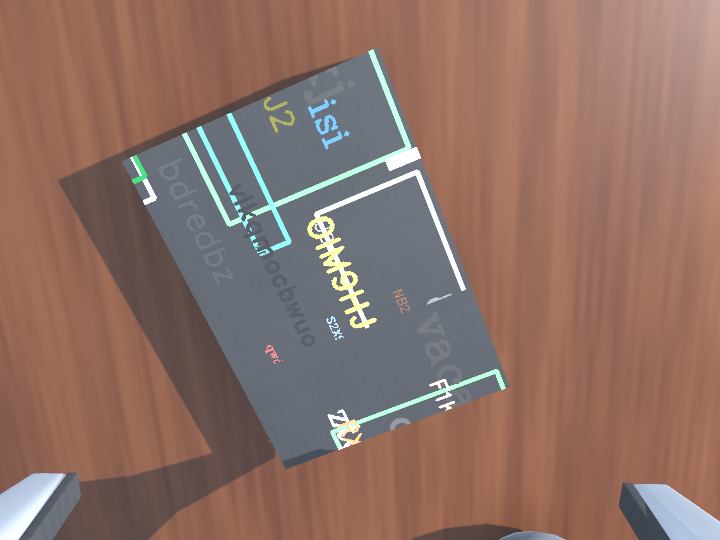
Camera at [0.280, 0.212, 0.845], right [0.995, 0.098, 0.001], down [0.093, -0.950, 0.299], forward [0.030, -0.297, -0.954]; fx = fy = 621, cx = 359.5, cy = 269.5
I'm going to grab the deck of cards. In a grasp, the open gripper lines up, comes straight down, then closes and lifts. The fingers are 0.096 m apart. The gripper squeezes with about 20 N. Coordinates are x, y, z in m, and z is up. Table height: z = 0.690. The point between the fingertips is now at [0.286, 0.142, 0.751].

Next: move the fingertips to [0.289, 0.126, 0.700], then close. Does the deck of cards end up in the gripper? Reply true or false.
false

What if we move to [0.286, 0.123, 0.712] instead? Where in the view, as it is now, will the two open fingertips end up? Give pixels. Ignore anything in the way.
[151, 450] and [539, 457]

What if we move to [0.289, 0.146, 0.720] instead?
[155, 386] and [583, 394]

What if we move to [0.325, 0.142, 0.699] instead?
[320, 370] and [688, 377]
